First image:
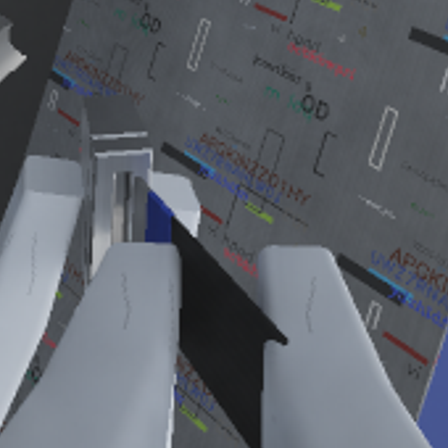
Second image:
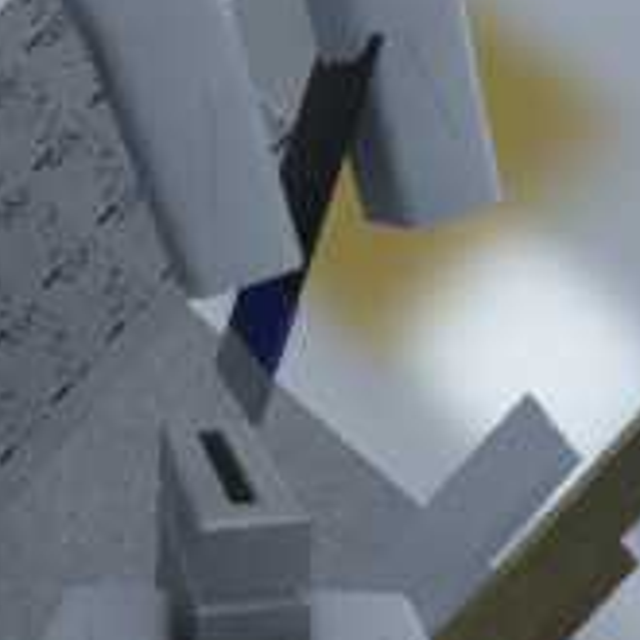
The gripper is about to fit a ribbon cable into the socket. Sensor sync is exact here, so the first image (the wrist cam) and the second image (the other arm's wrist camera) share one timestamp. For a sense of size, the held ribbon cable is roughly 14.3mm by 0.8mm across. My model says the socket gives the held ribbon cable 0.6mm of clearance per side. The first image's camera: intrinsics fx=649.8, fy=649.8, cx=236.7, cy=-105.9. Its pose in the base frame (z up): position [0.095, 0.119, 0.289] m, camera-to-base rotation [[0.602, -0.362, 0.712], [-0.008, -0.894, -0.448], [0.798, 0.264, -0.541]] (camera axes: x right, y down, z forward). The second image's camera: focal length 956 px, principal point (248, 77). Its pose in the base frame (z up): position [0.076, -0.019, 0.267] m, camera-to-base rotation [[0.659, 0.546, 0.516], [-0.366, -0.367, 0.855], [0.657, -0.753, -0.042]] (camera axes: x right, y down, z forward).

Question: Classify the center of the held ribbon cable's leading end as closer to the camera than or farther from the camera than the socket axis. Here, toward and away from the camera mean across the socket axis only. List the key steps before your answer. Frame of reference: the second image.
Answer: The second image: tip at (234, 392), socket at (226, 462)
The first image: tip at (134, 227), socket at (120, 228)
Let g be the gap along the axis, d the offset away from the second image's camera, and s the offset to the right in the second image
s ≈ 0.6 mm
In the second image it looks 5.6 mm out along the axis: 0.94 g + 0.35 d = 5.6
In the first image it looks 0.5 mm out along the axis: 0.51 g - 0.77 d + 0.39 s = 0.5
Solving: g = 4.9 mm, d = 2.9 mm
Answer: farther

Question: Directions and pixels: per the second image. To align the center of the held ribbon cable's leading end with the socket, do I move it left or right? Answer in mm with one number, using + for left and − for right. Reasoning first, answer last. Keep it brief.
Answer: Tip at (234, 392), socket at (226, 462)
Gap along the axis ≈ 4.9 mm
Pushed straight in, it lands at (233, 450)
Its miss has a component of 7.1 px right
Scale that way ≈ 12.0 px/mm
Offset = 7.1 / 12.0 = 0.6 mm
Answer: 0.6
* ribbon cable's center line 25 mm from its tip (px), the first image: (238, 358)
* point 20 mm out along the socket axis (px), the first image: (142, 325)
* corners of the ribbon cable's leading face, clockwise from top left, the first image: (134, 177), (139, 175), (134, 276), (129, 278)
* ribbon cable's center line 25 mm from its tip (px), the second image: (326, 112)
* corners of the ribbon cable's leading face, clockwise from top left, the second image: (214, 363), (222, 365), (259, 426), (249, 424)
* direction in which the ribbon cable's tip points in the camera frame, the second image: [-0.31, 0.95, -0.04]
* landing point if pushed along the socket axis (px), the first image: (129, 208)
